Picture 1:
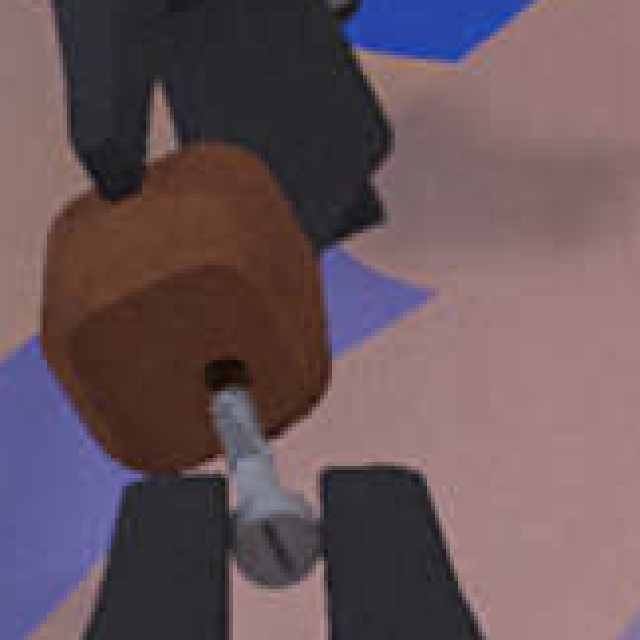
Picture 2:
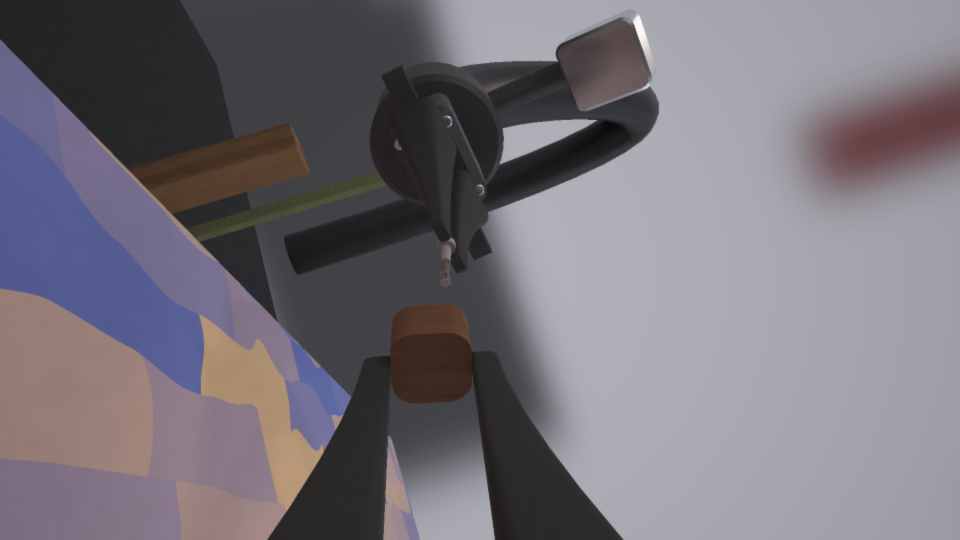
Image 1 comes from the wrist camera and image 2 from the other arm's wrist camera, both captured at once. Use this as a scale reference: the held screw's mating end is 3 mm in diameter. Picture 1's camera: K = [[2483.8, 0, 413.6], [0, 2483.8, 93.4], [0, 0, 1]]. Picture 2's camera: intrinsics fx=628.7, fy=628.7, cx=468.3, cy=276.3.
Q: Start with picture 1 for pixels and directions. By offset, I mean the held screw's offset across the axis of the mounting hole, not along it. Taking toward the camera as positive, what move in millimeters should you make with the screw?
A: -8.1 mm
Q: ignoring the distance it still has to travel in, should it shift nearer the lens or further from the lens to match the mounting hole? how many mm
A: further from the lens, 8.1 mm
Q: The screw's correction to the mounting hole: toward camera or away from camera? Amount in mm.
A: Away from camera, 8.1 mm.
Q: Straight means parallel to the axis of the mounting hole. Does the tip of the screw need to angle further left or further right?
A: Further right
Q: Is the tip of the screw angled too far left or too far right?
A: Too far left
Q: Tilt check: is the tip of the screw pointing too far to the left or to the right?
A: left
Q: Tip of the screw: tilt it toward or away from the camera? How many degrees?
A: Toward, 7°
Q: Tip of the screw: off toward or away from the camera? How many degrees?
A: Away, 7°
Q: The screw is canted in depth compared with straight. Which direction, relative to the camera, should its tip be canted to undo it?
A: Toward the camera
